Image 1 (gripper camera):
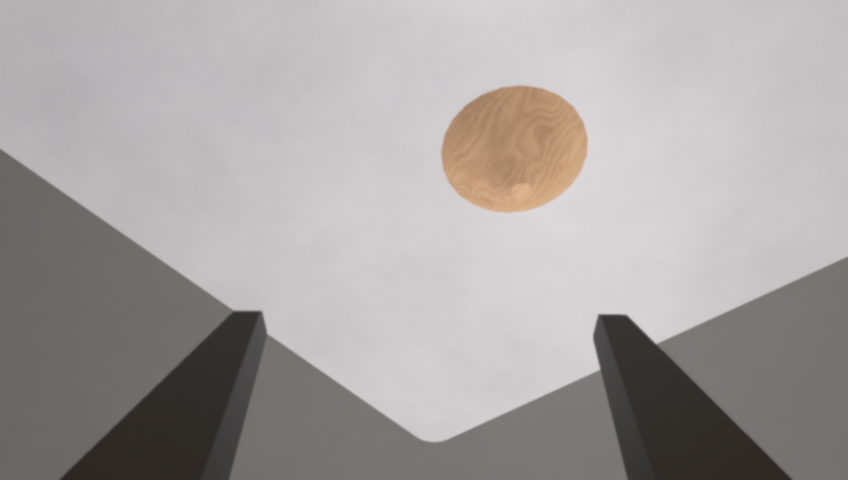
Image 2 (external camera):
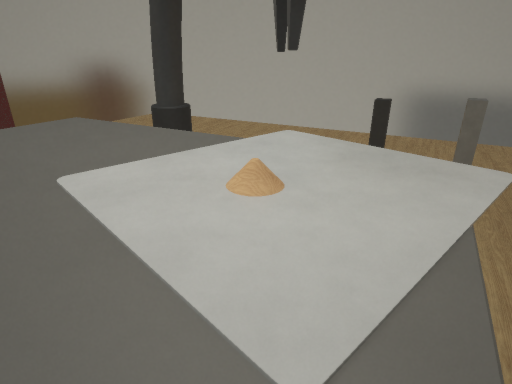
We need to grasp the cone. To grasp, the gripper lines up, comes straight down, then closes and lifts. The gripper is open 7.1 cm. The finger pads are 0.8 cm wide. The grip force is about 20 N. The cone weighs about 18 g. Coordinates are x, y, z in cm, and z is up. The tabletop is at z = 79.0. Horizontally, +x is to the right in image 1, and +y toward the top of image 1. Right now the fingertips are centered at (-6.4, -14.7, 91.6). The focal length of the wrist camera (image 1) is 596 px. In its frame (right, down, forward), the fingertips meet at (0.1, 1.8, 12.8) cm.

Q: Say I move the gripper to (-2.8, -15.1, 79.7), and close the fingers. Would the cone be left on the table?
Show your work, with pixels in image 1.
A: Open fingertips: (430, 97) and (621, 98)
Their height above the table: 0.7 cm
Way in: clear.
Between the pads: nothing. They close 0.1 cm to the side of it.
Answer: Yes
